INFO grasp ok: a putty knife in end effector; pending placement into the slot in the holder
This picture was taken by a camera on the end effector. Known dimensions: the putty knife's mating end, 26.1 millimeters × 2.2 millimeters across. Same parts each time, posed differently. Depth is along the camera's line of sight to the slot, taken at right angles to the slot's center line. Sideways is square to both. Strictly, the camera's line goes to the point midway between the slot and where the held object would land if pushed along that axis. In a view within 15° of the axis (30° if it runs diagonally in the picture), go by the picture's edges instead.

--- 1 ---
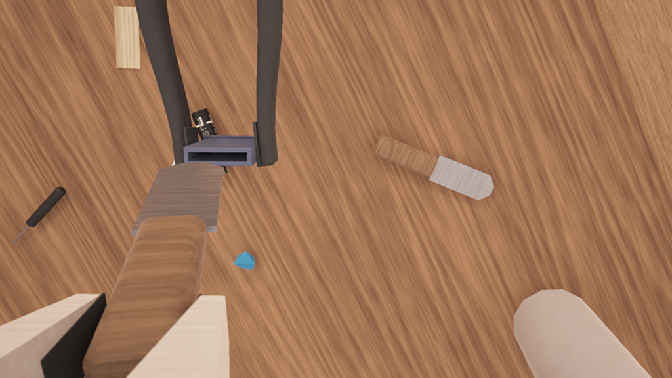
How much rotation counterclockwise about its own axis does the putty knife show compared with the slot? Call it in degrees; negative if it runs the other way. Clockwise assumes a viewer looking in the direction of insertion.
-1
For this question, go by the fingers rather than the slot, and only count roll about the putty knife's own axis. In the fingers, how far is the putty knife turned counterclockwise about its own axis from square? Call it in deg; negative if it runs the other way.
-2
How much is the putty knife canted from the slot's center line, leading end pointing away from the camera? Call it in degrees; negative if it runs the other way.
4
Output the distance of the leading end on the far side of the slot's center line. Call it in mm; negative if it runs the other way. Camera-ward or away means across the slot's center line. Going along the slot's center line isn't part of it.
4
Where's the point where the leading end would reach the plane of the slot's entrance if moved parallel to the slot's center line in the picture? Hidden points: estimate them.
[206, 156]
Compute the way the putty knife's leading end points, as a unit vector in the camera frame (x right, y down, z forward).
[-0.18, -0.41, 0.89]
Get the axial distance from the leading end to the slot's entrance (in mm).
20 mm

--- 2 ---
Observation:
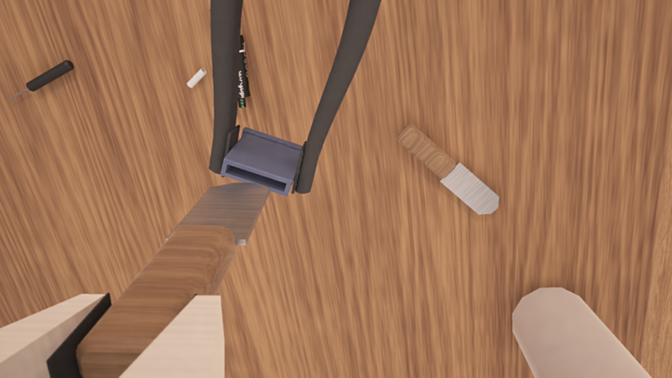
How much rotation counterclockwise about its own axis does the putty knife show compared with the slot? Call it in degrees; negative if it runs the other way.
18
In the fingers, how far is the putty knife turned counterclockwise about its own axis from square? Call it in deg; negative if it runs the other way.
0
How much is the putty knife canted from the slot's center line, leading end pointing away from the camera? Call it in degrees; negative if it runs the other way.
7
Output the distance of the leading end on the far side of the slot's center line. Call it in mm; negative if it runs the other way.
2
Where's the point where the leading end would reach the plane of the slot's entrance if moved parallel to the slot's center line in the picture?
[247, 178]
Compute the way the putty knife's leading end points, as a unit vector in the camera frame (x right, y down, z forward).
[0.01, -0.32, 0.95]
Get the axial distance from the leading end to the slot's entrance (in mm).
6 mm

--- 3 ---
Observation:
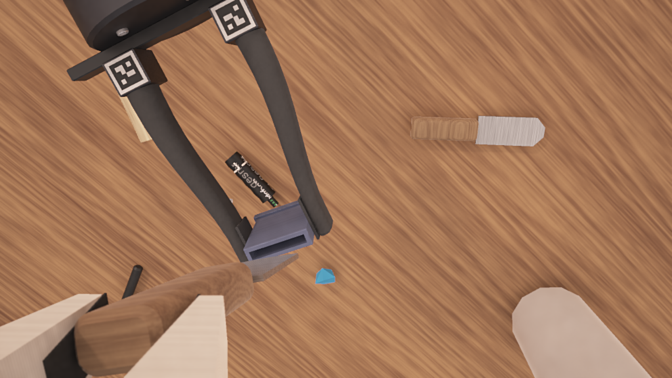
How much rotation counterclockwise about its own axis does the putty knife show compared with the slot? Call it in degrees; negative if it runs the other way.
-8
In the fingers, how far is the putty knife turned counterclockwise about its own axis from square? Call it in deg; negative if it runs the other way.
11
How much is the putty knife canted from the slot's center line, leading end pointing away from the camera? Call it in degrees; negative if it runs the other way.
17
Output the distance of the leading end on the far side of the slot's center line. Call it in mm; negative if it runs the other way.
0
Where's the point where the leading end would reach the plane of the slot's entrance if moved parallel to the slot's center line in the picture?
[277, 247]
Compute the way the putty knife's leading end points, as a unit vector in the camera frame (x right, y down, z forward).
[0.14, 0.01, 0.99]
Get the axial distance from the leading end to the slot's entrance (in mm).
10 mm
